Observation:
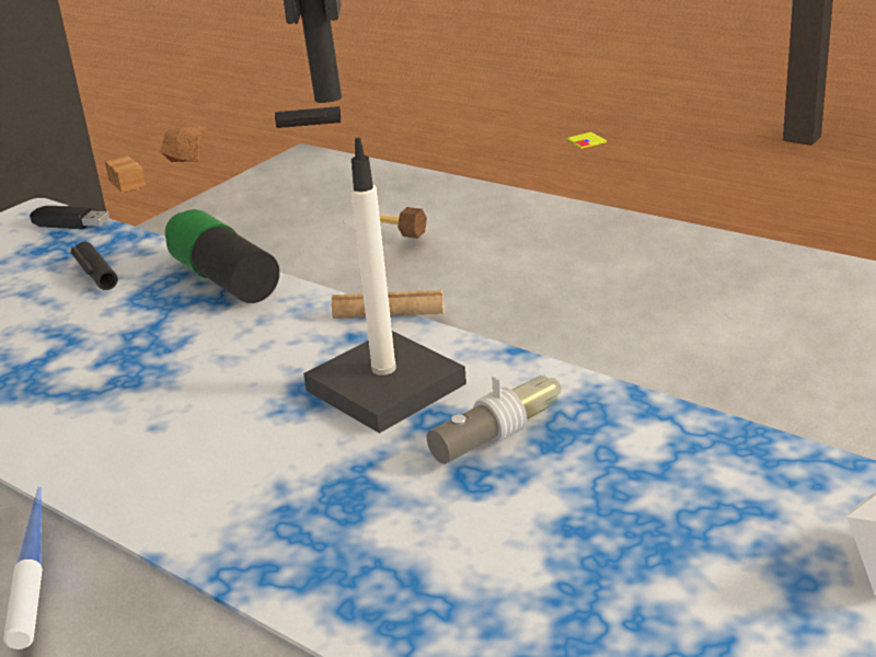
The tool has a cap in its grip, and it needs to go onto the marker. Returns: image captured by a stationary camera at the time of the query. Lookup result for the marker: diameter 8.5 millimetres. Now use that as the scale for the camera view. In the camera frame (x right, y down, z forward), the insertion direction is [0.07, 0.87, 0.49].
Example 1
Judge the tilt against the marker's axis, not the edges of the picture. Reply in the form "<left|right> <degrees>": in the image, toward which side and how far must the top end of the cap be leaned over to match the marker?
right 2
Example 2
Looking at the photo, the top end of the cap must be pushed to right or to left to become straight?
right
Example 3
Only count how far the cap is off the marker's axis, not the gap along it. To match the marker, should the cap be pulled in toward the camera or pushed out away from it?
Pulled in
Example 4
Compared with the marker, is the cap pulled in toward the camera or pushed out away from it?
Pushed out
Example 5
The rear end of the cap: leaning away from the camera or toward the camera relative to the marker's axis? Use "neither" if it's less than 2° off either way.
away
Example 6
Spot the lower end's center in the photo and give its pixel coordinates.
[328, 99]
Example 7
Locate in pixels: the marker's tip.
[357, 138]
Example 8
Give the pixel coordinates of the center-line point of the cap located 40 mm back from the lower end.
[313, 4]
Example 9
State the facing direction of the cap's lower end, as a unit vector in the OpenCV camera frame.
[0.12, 0.91, 0.39]
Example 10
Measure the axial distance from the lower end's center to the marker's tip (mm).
7.5 mm
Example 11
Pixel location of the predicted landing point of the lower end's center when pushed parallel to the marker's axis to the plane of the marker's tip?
[330, 116]
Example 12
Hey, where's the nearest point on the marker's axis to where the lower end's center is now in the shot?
[355, 121]
